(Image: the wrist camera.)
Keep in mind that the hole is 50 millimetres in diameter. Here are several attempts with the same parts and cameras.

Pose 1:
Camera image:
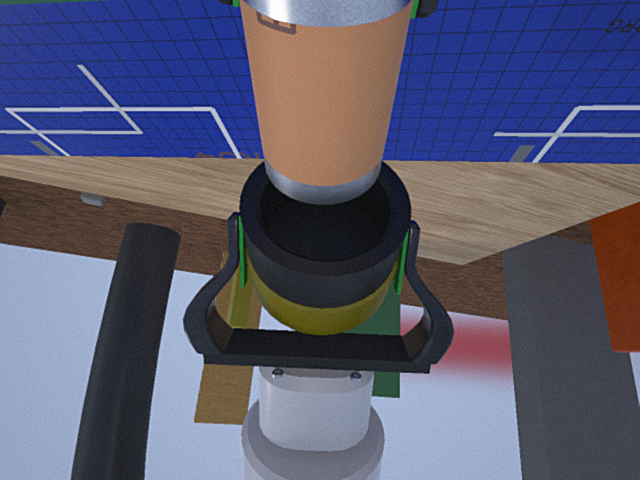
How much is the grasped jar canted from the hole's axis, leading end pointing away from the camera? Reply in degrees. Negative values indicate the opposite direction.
0
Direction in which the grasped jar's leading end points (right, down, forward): [-0.01, 0.56, 0.83]

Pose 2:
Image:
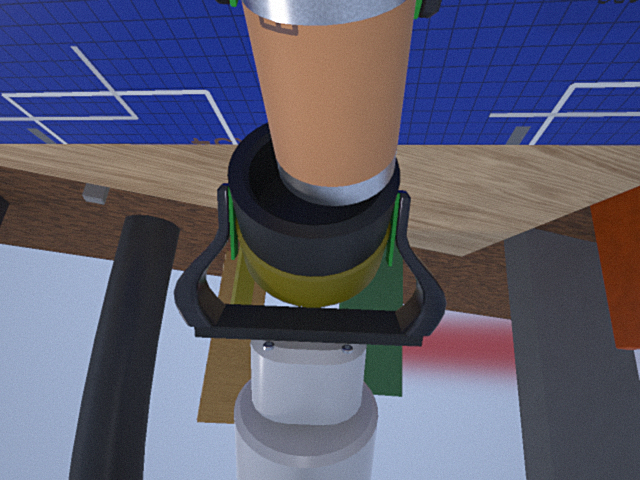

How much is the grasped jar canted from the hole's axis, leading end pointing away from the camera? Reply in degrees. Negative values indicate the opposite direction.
-1
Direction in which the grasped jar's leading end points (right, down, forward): [0.07, 0.58, 0.81]

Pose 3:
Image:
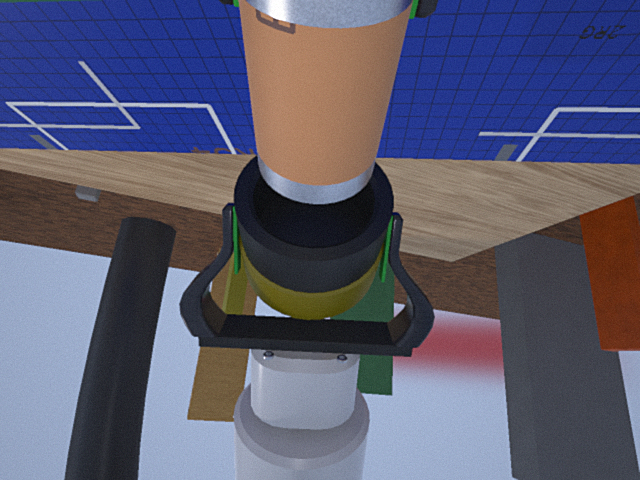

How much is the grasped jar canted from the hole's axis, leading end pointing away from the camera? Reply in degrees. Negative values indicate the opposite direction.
0
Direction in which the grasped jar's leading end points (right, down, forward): [-0.05, 0.56, 0.83]

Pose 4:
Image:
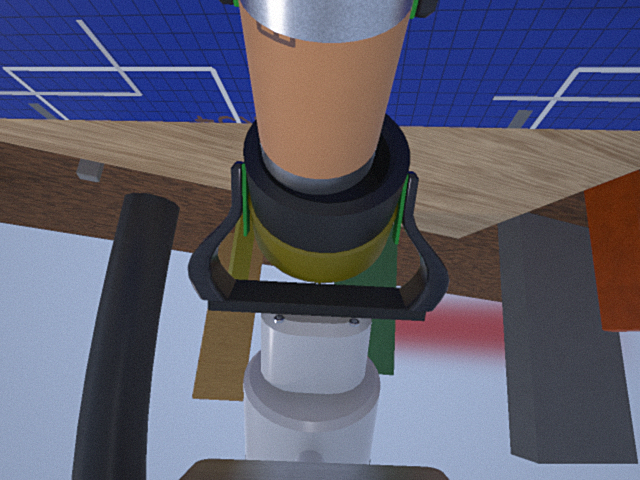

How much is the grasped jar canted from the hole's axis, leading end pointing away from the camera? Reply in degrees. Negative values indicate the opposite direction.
+4
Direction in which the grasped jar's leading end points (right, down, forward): [-0.04, 0.45, 0.89]

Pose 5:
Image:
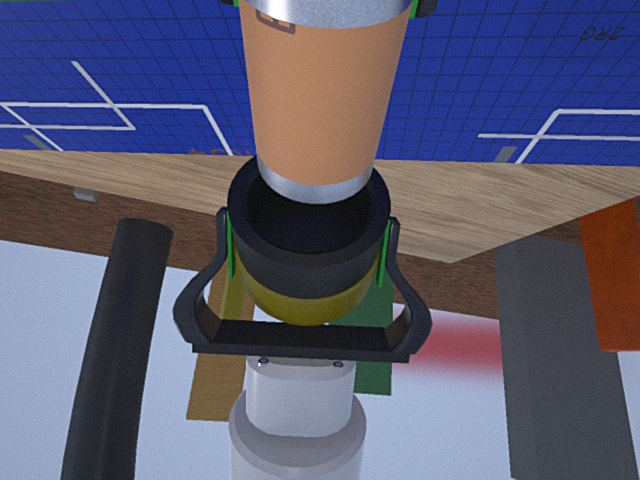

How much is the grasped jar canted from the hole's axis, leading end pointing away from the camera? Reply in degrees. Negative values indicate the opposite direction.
0
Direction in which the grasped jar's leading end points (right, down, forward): [-0.05, 0.55, 0.83]

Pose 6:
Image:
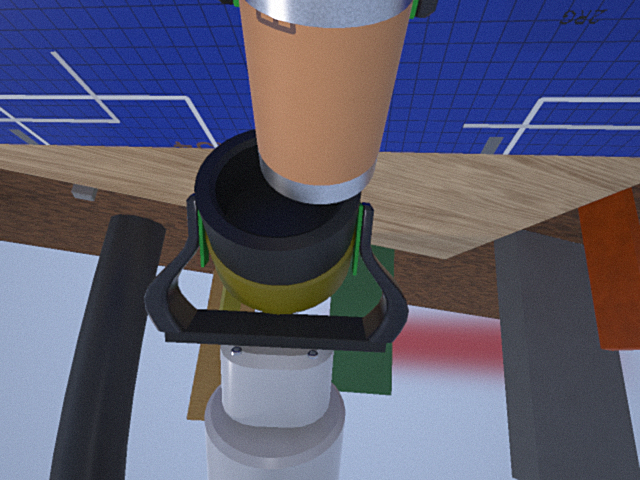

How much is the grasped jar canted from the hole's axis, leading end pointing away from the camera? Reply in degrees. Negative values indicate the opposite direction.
0
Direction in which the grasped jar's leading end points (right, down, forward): [-0.04, 0.56, 0.83]

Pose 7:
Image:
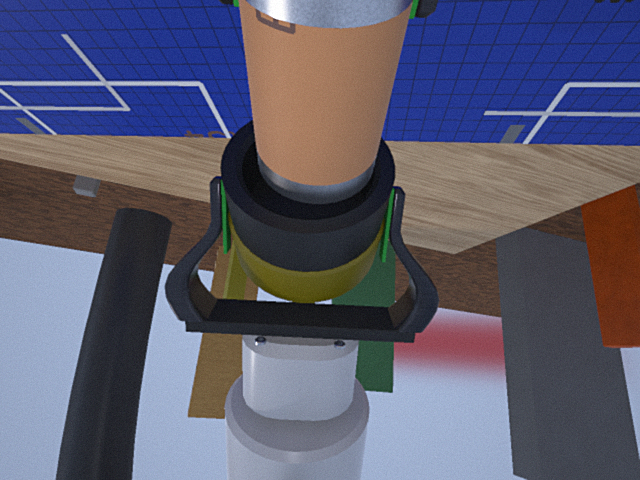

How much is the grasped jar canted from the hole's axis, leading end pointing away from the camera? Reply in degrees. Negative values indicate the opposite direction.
0
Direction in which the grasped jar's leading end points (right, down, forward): [-0.05, 0.56, 0.83]

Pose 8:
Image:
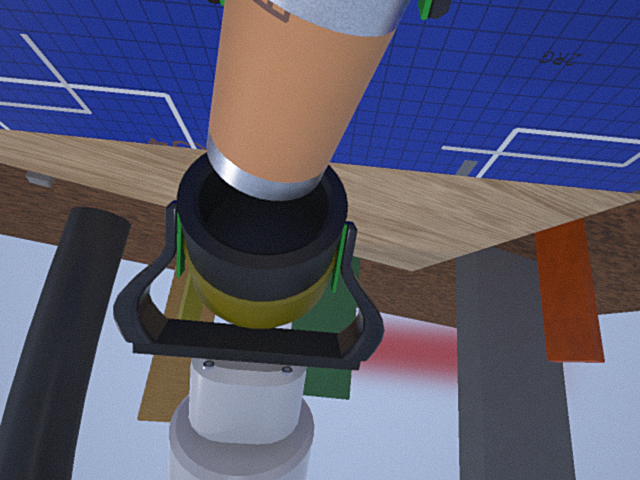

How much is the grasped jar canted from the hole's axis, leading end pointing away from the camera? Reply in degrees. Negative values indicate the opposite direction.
0
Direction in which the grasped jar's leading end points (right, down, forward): [-0.33, 0.54, 0.78]
